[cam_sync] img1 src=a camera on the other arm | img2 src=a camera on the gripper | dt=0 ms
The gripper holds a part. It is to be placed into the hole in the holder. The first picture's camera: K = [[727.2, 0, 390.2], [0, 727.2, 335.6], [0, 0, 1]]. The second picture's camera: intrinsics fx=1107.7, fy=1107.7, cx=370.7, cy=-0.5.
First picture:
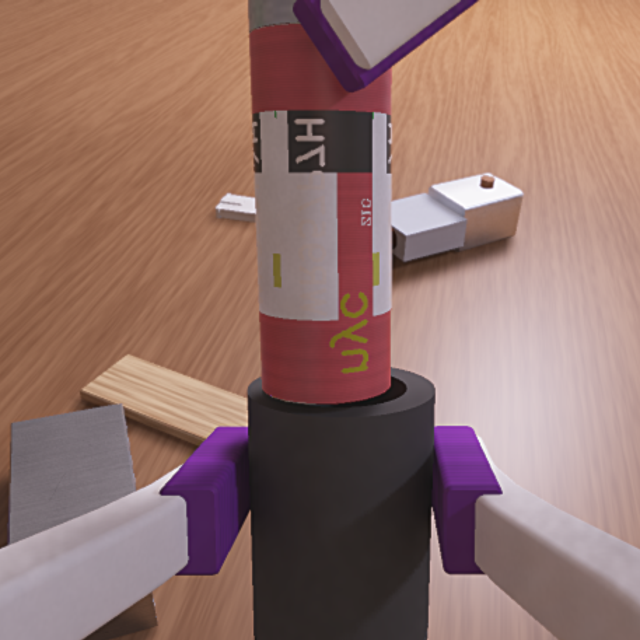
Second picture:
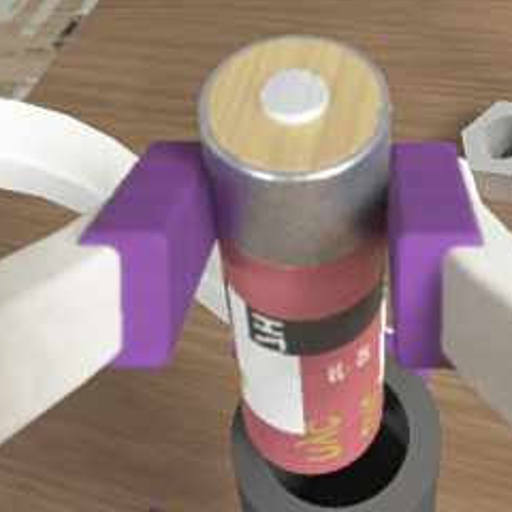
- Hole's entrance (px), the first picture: x=342, y=386
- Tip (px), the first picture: x=326, y=386
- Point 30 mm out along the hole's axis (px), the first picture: x=342, y=208
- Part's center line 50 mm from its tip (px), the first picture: x=321, y=63
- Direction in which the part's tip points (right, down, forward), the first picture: [0.00, 0.98, 0.22]
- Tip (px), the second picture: x=313, y=406
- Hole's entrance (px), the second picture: x=336, y=433
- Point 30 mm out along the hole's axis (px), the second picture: x=331, y=331
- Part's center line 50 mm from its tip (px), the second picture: x=301, y=210
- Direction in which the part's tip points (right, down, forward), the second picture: [-0.01, 0.73, 0.69]
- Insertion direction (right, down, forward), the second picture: [0.00, 0.72, 0.70]
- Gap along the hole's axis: 1.4 mm
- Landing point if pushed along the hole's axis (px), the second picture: x=313, y=410
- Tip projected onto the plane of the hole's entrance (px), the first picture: x=326, y=394
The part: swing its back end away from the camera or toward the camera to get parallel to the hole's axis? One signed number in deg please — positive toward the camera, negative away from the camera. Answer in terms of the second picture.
0.7
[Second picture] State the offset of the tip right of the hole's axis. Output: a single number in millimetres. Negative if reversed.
-3.2
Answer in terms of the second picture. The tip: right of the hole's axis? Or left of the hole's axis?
Left
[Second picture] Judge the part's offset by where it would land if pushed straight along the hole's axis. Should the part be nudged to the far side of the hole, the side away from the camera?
No
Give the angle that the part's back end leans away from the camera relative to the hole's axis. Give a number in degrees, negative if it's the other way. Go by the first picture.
0.2
